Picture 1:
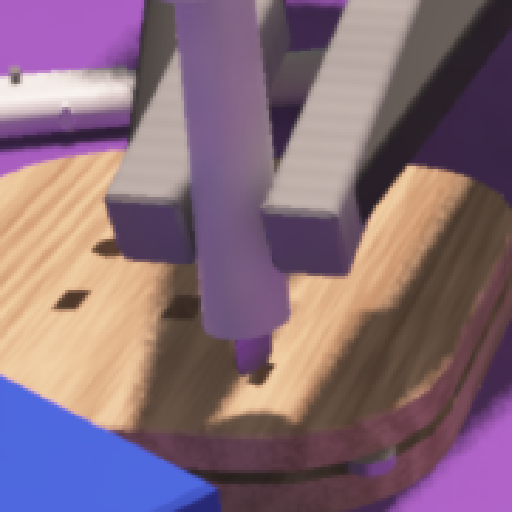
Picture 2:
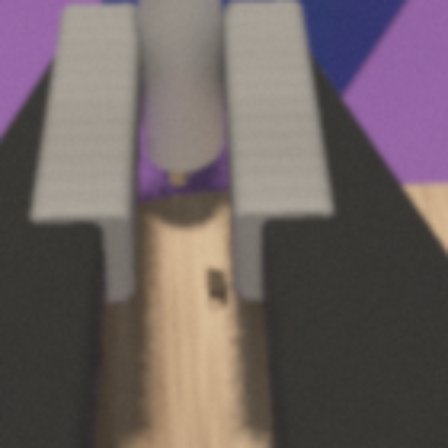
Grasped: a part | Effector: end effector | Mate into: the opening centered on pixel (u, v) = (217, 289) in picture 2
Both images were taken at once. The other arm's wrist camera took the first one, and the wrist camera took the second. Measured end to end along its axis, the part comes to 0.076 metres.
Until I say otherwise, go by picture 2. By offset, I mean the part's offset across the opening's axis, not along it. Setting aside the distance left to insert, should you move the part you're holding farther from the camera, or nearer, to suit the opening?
Nearer
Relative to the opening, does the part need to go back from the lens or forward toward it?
Forward toward the lens, 9.5 mm.
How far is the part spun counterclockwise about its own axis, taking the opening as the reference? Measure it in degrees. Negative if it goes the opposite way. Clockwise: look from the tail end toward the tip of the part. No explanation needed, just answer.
-28
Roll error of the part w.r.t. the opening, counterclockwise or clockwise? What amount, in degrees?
clockwise, 28°
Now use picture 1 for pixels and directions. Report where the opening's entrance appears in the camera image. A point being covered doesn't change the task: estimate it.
(260, 374)
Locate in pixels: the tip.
(252, 369)
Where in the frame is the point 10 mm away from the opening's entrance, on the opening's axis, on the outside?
(252, 287)
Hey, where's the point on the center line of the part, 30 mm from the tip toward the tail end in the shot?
(223, 86)
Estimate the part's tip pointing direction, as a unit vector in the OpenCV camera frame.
[-0.02, 0.88, 0.47]
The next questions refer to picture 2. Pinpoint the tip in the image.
(185, 174)
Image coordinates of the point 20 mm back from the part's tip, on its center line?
(181, 35)
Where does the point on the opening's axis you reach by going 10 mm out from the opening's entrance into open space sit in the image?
(217, 228)
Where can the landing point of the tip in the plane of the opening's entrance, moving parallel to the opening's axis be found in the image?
(186, 210)
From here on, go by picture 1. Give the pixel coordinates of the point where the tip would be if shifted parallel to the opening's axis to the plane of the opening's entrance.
(257, 422)
